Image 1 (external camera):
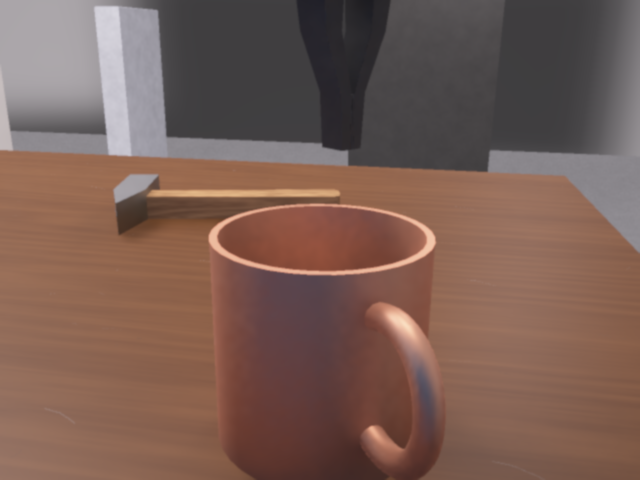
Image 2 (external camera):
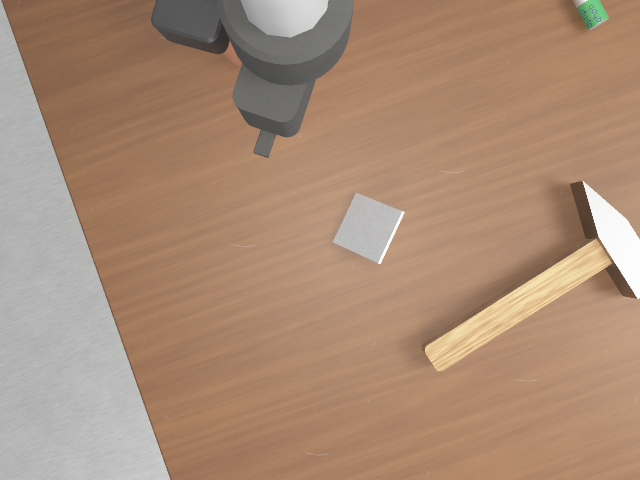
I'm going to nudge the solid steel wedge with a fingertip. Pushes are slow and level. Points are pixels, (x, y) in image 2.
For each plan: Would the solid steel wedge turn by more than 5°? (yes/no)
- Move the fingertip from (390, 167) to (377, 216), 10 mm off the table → no
